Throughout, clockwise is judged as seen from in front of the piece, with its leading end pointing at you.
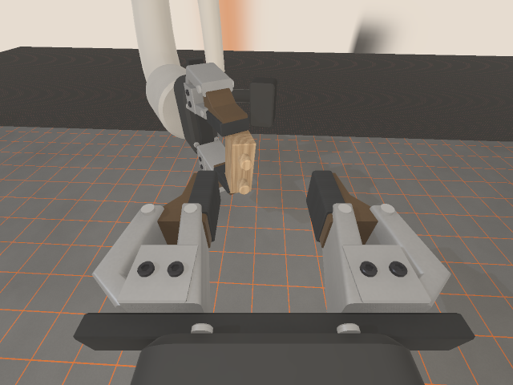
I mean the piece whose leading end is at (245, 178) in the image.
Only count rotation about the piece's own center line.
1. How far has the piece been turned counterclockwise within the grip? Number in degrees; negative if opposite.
-5.6

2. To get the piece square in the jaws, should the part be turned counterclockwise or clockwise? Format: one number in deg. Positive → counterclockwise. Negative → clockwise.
5.6
